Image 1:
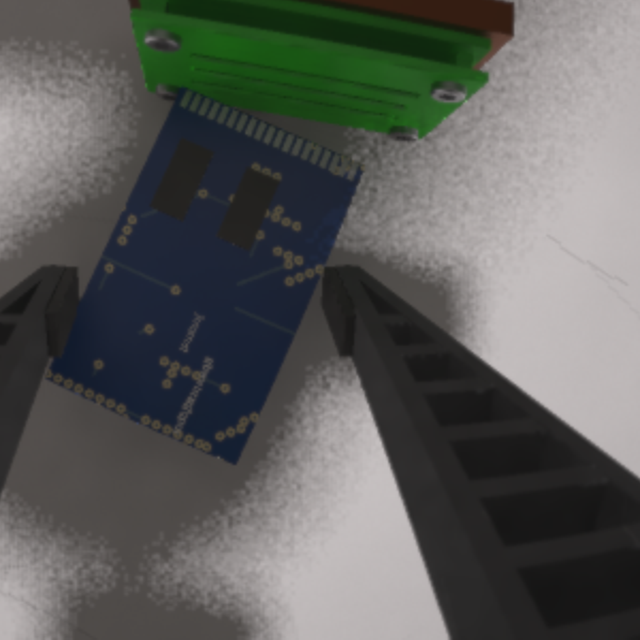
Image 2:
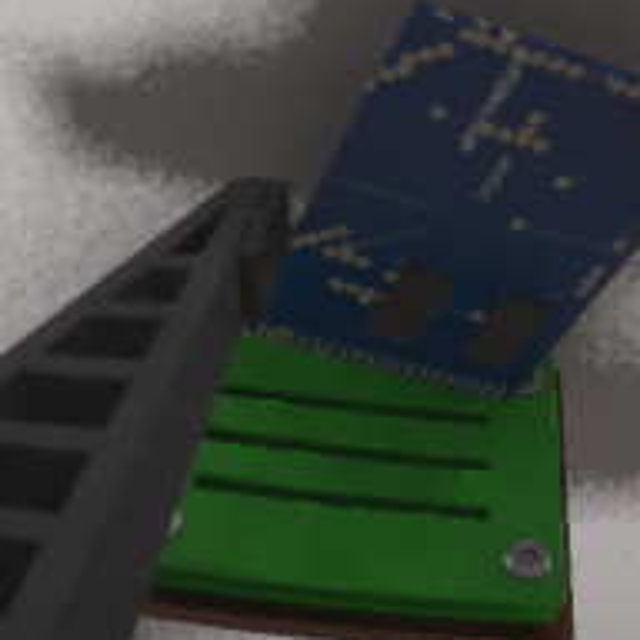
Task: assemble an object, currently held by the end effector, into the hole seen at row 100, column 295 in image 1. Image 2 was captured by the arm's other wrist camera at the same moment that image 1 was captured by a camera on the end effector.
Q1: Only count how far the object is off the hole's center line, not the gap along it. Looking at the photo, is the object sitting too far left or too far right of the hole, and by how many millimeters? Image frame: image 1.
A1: Too far left, 3.5 mm

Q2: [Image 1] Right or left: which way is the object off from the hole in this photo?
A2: It's off to the left.

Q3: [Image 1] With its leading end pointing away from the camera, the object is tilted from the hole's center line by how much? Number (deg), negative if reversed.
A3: 1

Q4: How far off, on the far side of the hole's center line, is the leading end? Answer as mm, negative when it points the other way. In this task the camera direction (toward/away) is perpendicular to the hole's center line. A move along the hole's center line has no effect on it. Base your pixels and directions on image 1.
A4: 3.3

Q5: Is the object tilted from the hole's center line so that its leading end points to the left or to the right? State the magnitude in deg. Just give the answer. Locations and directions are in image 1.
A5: Right, 14°

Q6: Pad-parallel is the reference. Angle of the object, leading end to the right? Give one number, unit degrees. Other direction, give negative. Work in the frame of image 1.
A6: 24

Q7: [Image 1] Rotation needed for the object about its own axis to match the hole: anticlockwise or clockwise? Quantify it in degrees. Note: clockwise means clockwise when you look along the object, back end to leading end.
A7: 0°
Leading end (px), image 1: [273, 126]
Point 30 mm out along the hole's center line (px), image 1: [271, 251]
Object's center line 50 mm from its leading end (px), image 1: [169, 359]
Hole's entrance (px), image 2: [349, 402]
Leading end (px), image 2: [377, 366]
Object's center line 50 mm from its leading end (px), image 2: [532, 143]
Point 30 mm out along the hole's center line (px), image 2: [373, 276]
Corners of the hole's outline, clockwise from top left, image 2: [210, 378], [489, 411], [489, 423], [208, 390]
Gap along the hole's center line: 4.9 mm
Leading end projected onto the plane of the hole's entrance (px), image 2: [373, 385]
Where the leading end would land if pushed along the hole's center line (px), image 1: [277, 102]
